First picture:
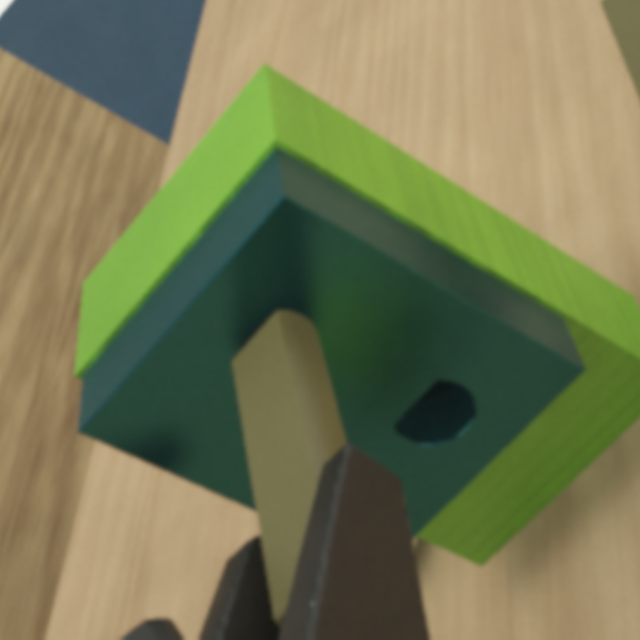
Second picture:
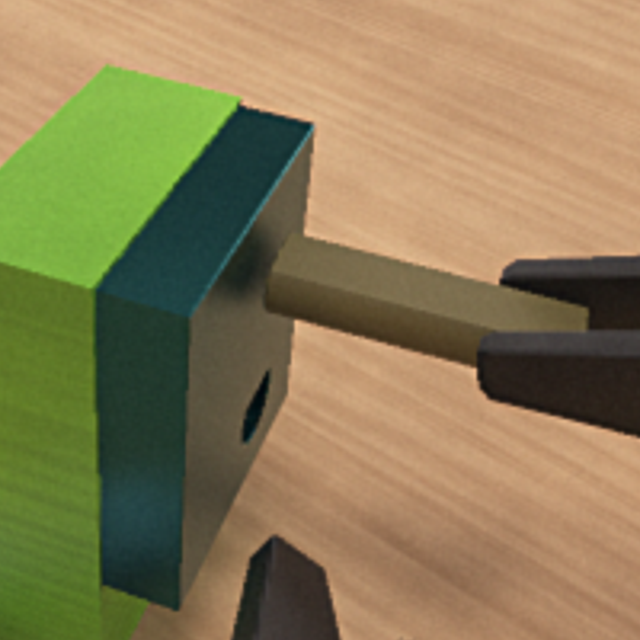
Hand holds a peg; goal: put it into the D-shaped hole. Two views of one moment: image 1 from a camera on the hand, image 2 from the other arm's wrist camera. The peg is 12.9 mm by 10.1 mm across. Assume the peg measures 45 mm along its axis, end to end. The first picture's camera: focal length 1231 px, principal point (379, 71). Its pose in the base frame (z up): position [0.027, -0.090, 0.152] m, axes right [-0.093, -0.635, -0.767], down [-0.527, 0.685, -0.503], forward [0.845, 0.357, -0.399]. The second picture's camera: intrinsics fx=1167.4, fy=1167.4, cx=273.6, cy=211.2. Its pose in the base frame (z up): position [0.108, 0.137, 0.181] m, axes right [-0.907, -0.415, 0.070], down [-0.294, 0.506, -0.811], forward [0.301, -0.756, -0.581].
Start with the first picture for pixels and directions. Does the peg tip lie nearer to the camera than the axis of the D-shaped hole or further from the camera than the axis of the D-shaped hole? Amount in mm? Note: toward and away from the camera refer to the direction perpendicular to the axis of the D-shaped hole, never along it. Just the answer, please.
nearer, 21.2 mm
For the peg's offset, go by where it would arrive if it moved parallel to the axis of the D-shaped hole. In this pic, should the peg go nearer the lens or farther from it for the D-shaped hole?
Farther
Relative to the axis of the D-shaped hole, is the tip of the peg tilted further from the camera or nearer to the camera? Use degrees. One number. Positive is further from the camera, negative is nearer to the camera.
+1
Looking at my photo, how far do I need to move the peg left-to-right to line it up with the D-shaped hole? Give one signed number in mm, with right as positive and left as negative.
+21.4 mm
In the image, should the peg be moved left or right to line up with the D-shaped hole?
Right
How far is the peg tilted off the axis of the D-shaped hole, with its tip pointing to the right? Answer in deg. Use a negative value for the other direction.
-4
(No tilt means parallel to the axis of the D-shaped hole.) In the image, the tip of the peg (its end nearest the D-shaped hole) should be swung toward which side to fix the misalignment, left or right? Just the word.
right
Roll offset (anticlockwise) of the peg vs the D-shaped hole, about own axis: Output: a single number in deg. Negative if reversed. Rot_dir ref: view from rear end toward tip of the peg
-2
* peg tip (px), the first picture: (274, 345)
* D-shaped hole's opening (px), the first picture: (433, 413)
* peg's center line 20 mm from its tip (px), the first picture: (295, 442)
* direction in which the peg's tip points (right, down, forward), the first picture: [-0.21, -0.44, 0.87]
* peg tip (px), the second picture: (276, 269)
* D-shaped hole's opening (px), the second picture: (256, 405)
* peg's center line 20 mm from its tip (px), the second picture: (407, 304)
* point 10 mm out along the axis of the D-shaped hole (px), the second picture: (313, 423)
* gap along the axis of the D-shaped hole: 1.7 mm
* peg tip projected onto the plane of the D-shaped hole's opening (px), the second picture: (265, 266)
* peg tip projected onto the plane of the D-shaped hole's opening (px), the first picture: (273, 337)
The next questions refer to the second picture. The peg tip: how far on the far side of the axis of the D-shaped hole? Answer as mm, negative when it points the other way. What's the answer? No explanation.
-21.5
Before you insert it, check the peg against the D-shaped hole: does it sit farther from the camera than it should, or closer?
Closer
